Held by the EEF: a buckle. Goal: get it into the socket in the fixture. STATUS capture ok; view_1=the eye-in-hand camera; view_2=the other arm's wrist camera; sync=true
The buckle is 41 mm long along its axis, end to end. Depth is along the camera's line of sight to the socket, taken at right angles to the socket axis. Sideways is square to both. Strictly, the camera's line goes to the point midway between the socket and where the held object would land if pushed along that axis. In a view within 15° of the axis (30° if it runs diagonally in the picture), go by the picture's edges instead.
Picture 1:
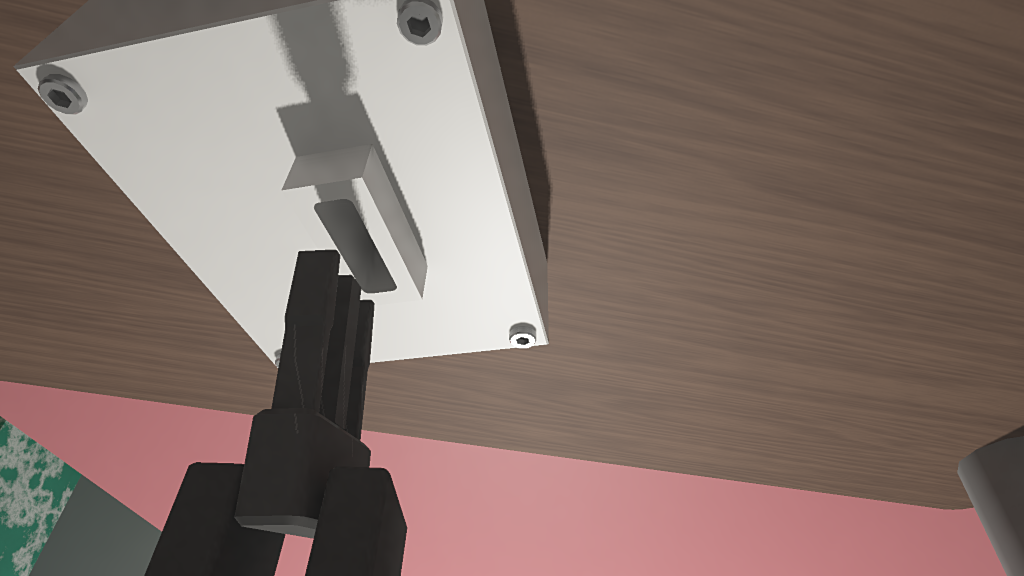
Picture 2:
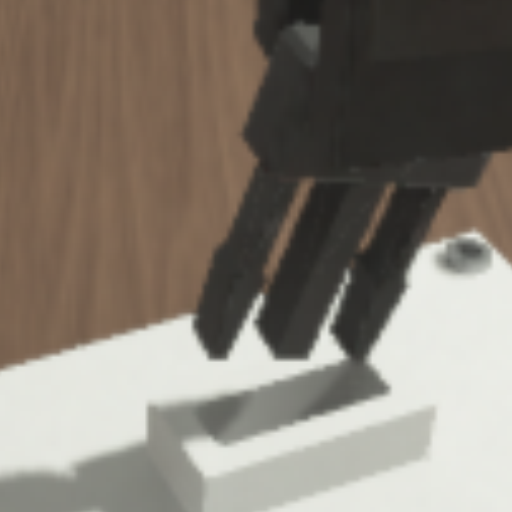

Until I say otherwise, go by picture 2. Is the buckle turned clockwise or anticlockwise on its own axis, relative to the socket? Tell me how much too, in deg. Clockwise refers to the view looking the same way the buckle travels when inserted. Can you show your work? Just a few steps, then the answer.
Across its tip, its midline runs from [199, 343] to [355, 346]
Matched to the socket, that would run from [204, 350] to [350, 339]
So it's rolled about 7° clockwise
So: 7° clockwise

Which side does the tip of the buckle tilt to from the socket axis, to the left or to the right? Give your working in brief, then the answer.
Tip at [278, 344]
20 mm back along its center line: [339, 208]
If it were straight, that would be at [295, 212]
The difference has a component of 43.0 px to the right
At about 9.19 px/mm, that's 43.0 / 9.19 = 4.7 mm
Its tail end leans asin(4.7 / 20) = 14° that way, so its tip points to the left
So: left

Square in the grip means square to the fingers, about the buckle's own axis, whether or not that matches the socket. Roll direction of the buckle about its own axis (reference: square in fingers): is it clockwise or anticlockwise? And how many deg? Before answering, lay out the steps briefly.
Across its tip, its midline runs from [199, 343] to [355, 346]
Square in the fingers, that would run from [197, 337] to [358, 351]
So it's rolled about 5° anticlockwise
So: 5° anticlockwise

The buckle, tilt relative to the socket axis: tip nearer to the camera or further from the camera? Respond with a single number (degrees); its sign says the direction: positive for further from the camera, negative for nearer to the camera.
-8

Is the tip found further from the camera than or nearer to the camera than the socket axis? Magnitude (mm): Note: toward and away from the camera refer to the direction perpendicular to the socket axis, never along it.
1.7 mm nearer

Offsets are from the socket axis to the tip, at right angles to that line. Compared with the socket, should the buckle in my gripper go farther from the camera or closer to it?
It should go farther from the camera.
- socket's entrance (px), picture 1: [358, 250]
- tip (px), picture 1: [339, 280]
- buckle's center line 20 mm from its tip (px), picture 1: [324, 392]
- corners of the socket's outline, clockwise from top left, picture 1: [310, 203], [350, 197], [399, 290], [364, 294]
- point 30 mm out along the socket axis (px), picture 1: [320, 386]
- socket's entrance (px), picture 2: [292, 400]
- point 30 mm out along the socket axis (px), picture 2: [318, 207]
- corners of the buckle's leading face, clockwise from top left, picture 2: [189, 325], [343, 329], [367, 363], [209, 360]
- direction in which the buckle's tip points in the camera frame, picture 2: [-0.22, 0.81, 0.53]
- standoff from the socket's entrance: 10.3 mm
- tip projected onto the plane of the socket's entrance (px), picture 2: [271, 406]
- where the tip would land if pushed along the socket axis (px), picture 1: [351, 238]
